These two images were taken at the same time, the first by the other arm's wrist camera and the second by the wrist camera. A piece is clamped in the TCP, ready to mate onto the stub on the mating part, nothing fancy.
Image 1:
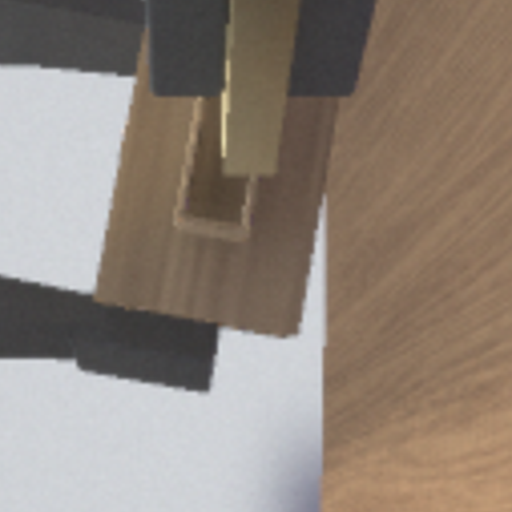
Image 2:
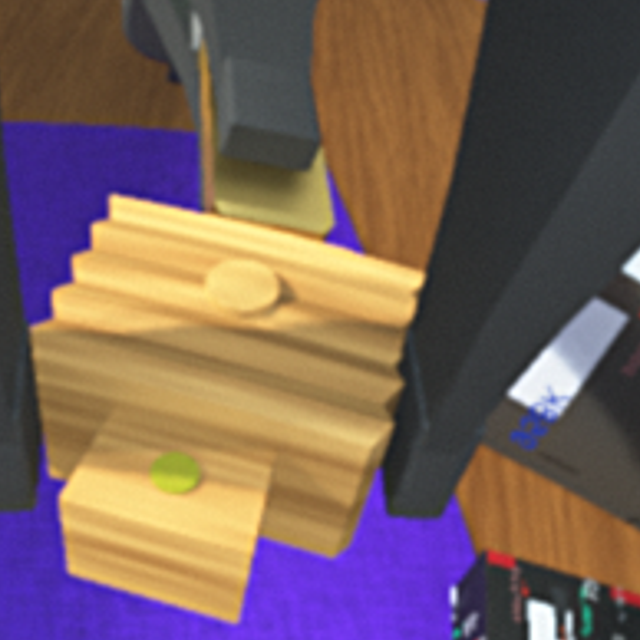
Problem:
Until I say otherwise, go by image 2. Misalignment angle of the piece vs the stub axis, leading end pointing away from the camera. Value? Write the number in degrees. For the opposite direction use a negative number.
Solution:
6
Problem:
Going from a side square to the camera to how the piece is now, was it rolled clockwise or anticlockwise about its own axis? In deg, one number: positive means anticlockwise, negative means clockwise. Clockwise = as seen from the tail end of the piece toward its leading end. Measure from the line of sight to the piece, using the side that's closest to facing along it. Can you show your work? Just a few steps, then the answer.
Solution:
Across its leading end, its midline runs from (203, 235) to (350, 273)
Square to the camera, that would run from (205, 226) to (347, 282)
So it's rolled about 10° anticlockwise
Answer: 10
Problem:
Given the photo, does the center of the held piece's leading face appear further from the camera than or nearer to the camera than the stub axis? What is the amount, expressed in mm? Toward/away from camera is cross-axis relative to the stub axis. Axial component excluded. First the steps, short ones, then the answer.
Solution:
Image 2: leading end at (276, 253), stub at (270, 230)
Image 1: leading end at (228, 134), stub at (245, 105)
Let g be the gap along the axis, d the offset away from image 2's camera, and s the offset to the right in image 2
s ≈ 0.7 mm
In image 2 it looks 4.4 mm out along the axis: 0.68 g + 0.73 d = 4.4
In image 1 it looks -2.1 mm across the axis (right is positive): 0.97 d - 0.25 s = -2.1
Solving: g = 8.6 mm, d = -2.0 mm
Answer: 2.0 mm nearer
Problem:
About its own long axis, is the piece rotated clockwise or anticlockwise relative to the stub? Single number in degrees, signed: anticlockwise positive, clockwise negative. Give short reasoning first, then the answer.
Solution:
Across its leading end, its midline runs from (203, 235) to (350, 273)
Matched to the stub, that would run from (205, 225) to (346, 283)
So it's rolled about 11° anticlockwise
Answer: 11
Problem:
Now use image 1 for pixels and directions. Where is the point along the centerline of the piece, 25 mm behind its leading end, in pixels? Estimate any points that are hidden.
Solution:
(224, 162)
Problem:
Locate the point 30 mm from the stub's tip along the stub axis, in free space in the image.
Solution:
(237, 199)
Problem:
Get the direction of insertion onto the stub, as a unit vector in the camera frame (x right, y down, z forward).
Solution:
[0.01, -0.38, -0.93]
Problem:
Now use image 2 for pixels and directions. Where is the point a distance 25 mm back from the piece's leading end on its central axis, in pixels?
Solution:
(239, 346)
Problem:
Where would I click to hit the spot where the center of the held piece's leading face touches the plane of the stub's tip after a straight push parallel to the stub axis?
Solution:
(273, 222)
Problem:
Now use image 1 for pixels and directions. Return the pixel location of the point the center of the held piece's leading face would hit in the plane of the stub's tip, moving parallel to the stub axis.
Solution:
(230, 105)
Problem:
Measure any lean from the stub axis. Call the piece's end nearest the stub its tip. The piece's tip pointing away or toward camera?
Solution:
toward
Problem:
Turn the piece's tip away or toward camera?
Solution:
away
